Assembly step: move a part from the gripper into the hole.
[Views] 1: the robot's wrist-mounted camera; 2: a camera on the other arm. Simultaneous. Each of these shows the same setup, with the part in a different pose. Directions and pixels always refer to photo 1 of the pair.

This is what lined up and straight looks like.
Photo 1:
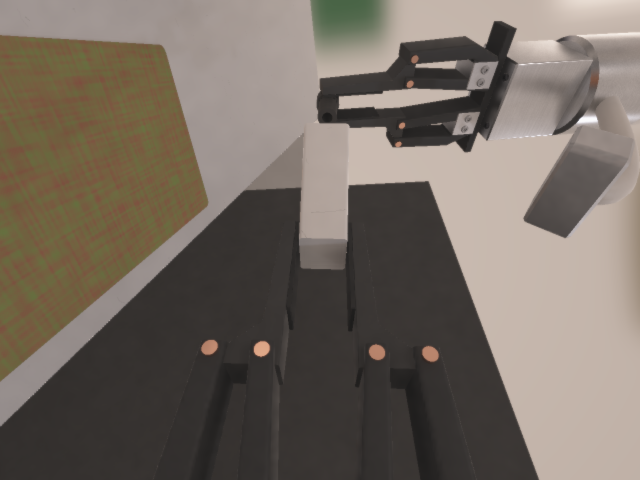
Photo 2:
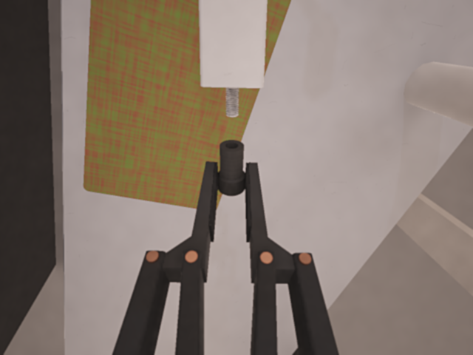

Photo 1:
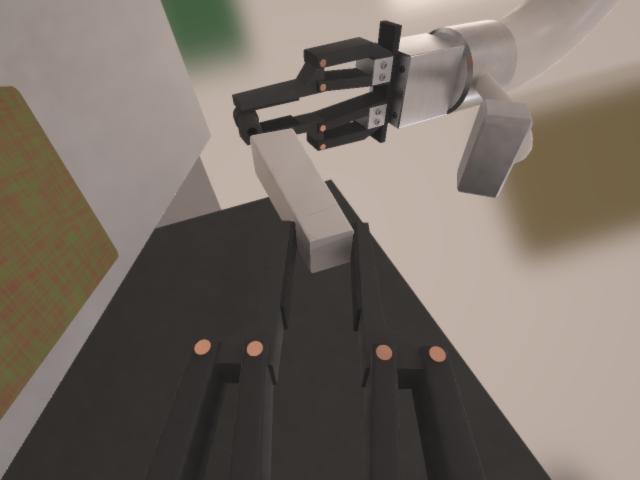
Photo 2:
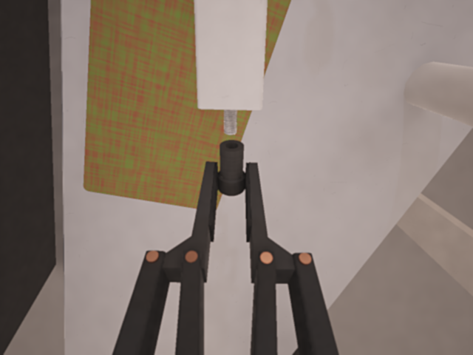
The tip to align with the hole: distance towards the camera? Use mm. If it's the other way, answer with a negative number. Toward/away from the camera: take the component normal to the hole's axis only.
2

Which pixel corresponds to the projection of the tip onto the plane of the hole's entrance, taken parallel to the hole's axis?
[263, 132]

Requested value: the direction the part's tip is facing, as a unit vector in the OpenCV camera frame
[-0.37, -0.65, 0.67]

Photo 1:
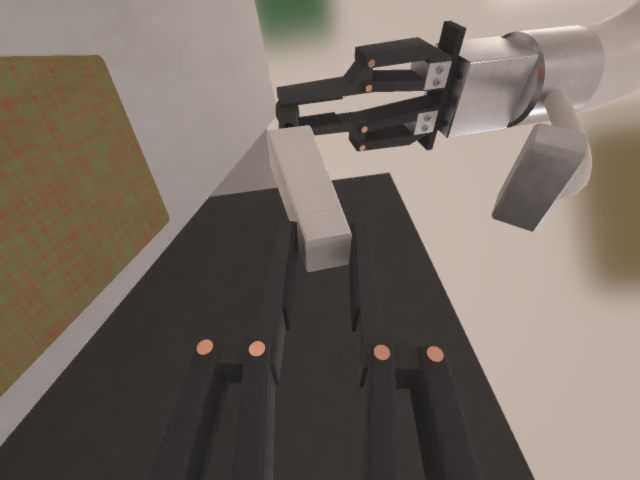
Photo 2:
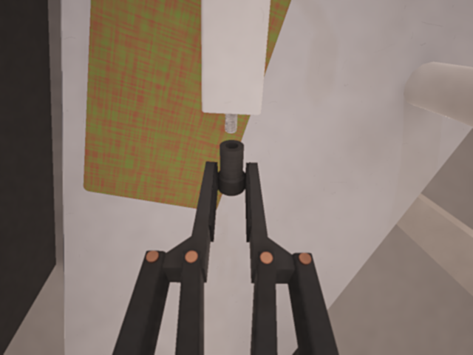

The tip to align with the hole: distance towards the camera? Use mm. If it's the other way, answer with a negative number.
1

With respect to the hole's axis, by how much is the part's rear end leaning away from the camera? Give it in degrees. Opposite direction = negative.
-2

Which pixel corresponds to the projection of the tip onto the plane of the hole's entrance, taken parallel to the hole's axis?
[285, 129]

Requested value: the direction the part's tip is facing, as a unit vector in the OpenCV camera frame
[-0.24, -0.69, 0.69]

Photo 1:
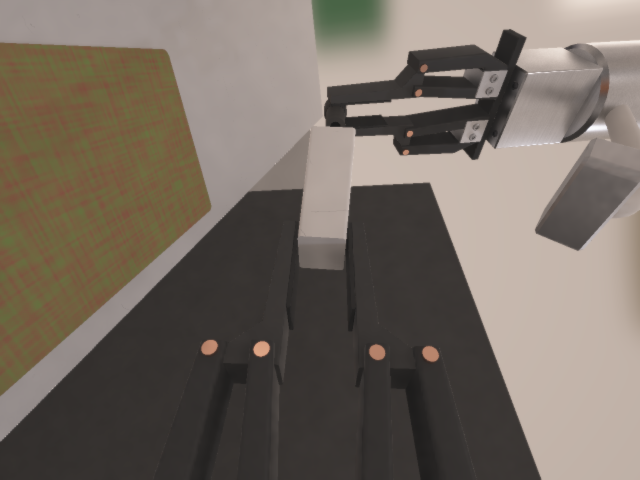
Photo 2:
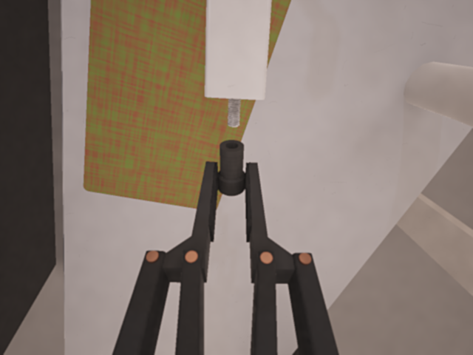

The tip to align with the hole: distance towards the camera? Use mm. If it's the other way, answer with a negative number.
-1

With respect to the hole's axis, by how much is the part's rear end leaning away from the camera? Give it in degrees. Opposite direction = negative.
-2

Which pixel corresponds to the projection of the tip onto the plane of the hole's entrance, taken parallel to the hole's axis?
[333, 125]

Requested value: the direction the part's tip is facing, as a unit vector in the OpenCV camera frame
[0.08, -0.70, 0.71]

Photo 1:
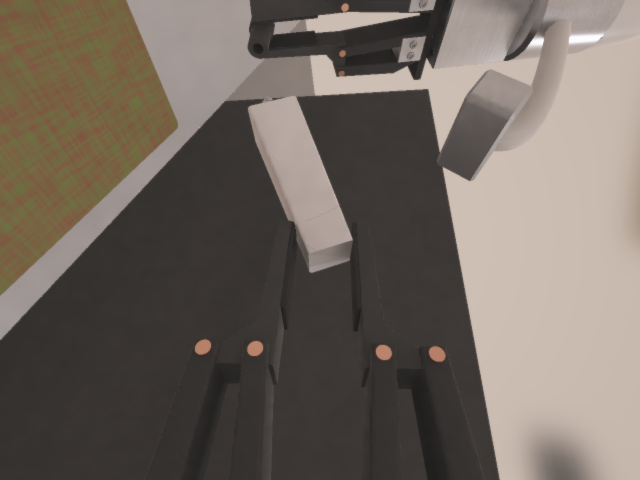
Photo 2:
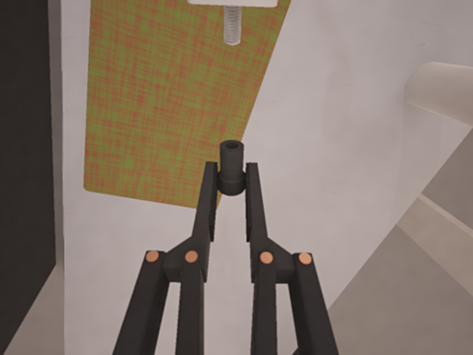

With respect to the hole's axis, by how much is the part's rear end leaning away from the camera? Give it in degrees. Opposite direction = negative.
-8

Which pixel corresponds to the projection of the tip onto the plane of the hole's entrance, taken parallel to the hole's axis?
[275, 49]

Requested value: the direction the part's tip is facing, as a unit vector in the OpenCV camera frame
[-0.33, -0.82, 0.47]

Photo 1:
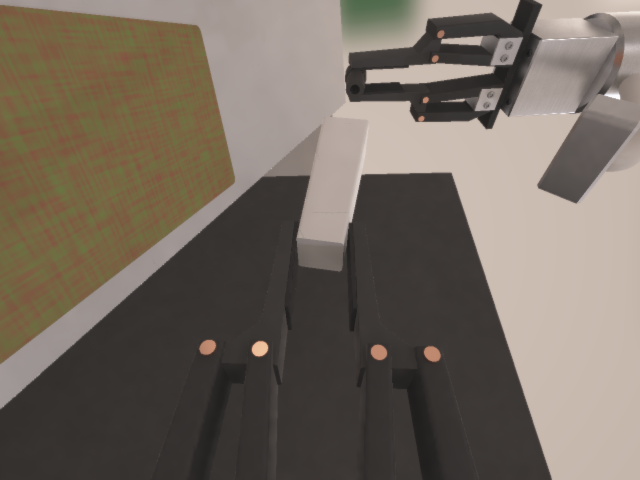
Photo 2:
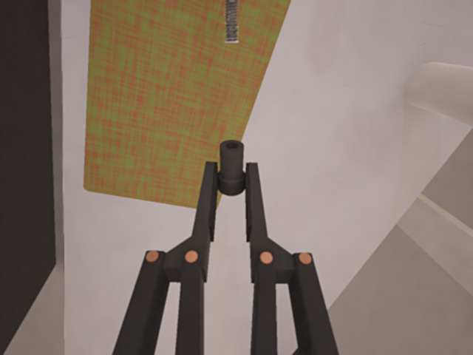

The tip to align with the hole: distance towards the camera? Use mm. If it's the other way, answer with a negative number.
1

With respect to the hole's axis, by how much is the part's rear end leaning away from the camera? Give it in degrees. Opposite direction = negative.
2

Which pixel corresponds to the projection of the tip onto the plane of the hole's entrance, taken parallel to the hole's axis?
[350, 90]

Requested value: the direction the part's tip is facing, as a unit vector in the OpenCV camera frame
[0.17, -0.75, 0.64]
